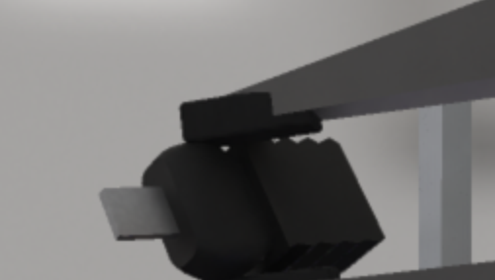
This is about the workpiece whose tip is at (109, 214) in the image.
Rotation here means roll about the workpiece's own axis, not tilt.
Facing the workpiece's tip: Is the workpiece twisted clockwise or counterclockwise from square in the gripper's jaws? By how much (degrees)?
Counterclockwise, 24 degrees
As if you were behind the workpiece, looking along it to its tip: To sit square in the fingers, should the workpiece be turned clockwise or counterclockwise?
Counterclockwise
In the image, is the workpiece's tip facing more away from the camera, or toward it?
Toward
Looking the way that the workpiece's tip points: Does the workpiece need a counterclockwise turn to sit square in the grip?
Yes
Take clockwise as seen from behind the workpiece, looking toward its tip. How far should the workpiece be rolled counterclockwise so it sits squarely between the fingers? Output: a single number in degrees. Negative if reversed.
24
